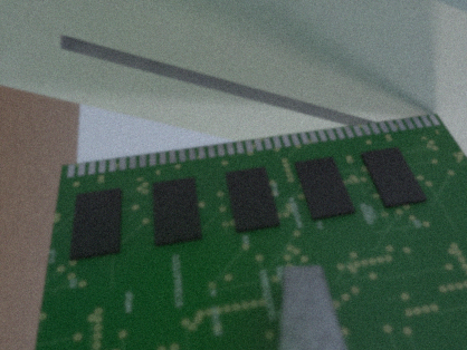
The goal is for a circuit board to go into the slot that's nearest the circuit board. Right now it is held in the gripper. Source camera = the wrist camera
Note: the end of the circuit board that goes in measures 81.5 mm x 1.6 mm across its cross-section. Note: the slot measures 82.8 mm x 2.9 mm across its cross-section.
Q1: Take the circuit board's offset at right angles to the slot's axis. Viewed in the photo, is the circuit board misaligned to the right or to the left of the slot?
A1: Left

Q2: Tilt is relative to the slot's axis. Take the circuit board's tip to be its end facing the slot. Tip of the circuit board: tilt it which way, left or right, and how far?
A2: 10° to the right

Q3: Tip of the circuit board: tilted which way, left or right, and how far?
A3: 10° to the left

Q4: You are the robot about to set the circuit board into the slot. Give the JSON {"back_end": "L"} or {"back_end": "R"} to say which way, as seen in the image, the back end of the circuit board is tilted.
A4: {"back_end": "R"}

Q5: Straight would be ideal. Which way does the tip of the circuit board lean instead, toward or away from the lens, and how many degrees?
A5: Toward the lens, 3°

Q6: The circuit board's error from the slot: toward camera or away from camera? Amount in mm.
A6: Away from camera, 5.5 mm.

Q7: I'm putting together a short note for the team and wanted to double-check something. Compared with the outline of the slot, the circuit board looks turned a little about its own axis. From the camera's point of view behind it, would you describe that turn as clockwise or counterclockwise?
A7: Counterclockwise
